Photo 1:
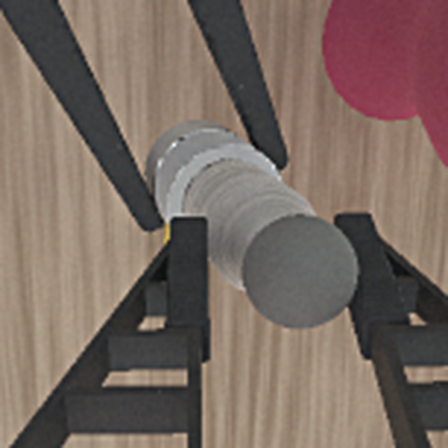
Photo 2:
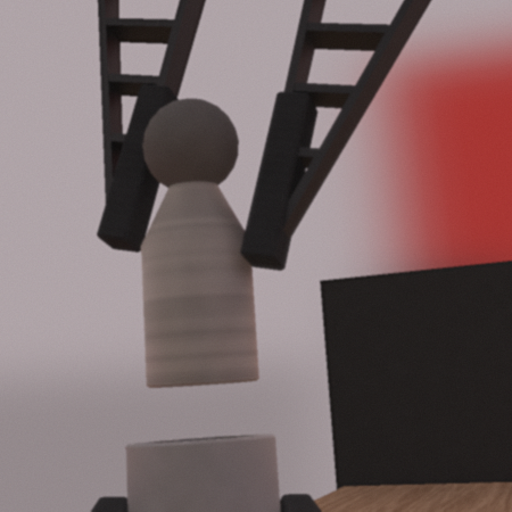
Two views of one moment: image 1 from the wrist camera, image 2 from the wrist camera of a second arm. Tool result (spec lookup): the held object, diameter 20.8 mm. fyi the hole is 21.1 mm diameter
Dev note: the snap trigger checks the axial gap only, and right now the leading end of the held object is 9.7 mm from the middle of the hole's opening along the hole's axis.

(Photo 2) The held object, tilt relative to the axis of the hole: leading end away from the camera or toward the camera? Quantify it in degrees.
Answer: 3° away

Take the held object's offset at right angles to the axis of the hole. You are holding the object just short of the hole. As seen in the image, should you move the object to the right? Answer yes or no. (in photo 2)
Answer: No

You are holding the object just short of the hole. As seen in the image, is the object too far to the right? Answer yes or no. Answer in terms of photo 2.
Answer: Yes

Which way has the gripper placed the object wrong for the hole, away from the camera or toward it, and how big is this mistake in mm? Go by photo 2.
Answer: Toward the camera, 2.8 mm.

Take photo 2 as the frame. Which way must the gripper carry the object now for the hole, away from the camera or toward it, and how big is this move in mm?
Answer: Away from the camera, 2.8 mm.
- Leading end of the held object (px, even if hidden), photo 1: (230, 207)
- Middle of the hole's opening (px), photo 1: (227, 204)
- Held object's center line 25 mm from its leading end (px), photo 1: (263, 238)
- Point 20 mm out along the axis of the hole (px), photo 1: (253, 231)
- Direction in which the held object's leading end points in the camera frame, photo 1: [-0.18, -0.30, 0.94]
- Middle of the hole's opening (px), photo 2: (201, 439)
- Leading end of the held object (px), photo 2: (203, 384)
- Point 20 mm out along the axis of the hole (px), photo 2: (195, 329)
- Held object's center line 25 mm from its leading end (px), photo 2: (196, 249)
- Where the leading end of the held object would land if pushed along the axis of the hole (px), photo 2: (205, 439)
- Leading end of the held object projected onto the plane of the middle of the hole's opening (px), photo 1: (219, 195)
